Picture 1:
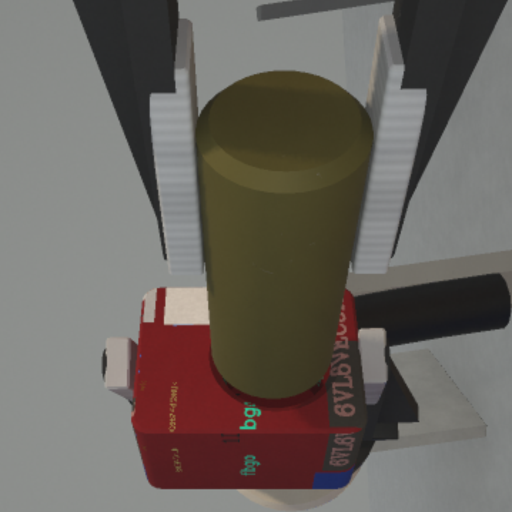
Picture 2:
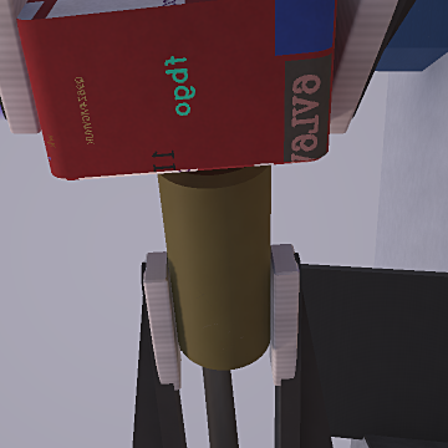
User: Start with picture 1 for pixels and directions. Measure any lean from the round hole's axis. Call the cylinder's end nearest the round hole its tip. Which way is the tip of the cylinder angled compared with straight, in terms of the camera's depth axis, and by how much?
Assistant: Away from the camera, 2°

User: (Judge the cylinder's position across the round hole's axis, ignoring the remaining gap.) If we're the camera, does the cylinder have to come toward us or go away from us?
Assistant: away from us

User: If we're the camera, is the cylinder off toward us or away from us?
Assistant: toward us

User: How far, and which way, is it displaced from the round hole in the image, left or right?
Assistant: 1 mm left
